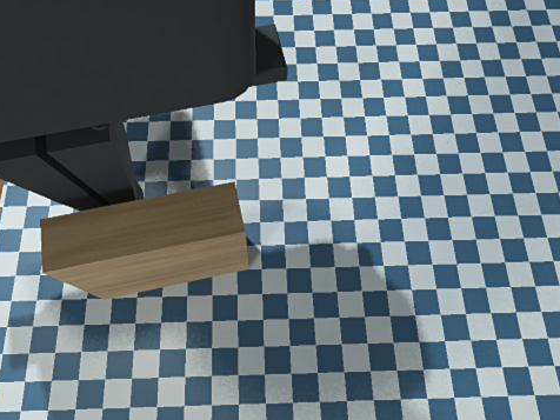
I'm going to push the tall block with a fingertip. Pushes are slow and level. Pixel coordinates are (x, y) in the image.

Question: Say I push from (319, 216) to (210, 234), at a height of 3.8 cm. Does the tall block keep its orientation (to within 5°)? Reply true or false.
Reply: true
